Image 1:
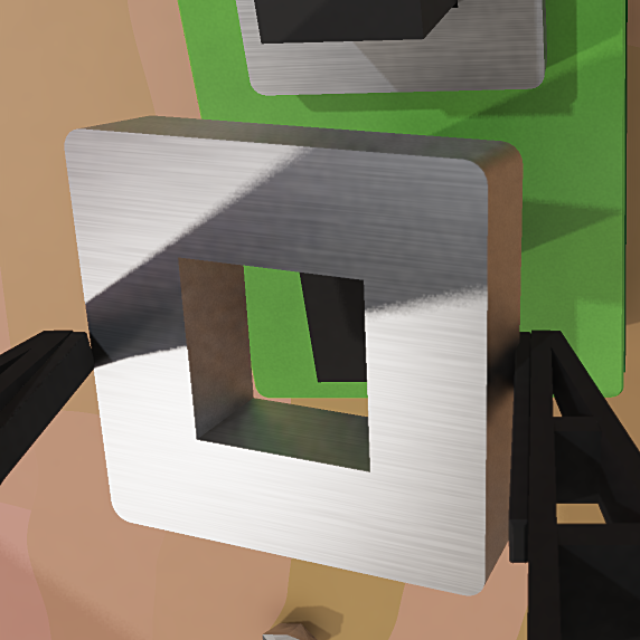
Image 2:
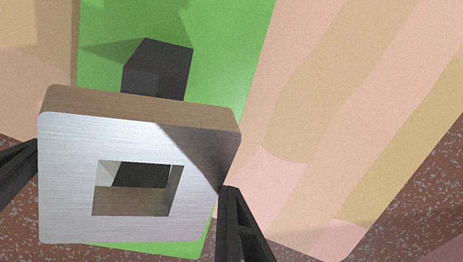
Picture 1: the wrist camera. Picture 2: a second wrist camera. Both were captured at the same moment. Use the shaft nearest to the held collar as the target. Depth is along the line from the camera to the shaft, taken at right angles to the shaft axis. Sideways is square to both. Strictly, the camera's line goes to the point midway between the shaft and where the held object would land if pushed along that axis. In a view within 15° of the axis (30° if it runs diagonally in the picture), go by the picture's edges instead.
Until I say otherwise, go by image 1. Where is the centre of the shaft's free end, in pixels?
(377, 321)
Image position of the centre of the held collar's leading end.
(327, 327)
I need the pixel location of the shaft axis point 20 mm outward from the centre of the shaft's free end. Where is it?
(350, 383)
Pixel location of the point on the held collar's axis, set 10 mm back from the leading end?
(290, 354)
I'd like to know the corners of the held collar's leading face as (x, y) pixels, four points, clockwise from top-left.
(136, 113), (524, 142), (516, 539), (175, 471)
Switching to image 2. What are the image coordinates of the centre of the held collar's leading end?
(136, 162)
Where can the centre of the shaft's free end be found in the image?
(151, 103)
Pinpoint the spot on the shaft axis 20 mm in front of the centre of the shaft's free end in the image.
(142, 125)
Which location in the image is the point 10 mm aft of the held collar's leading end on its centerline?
(136, 182)
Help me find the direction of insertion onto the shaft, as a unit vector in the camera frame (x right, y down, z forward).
[-0.04, -0.48, 0.88]
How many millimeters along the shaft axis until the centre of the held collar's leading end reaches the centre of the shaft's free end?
24.9 mm
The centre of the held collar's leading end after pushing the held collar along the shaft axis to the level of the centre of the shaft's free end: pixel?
(147, 129)
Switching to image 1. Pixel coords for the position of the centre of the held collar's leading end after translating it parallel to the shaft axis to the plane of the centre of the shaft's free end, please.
(367, 256)
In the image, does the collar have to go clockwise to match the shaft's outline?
No.
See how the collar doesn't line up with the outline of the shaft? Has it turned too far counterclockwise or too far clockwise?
clockwise
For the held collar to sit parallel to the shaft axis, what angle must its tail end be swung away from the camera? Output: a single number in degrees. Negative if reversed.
1
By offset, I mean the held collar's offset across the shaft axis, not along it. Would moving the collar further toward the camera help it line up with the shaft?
No
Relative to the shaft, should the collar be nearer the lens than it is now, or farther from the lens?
Farther
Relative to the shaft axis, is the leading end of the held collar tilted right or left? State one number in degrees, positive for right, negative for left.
15
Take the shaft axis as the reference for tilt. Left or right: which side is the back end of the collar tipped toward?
Left
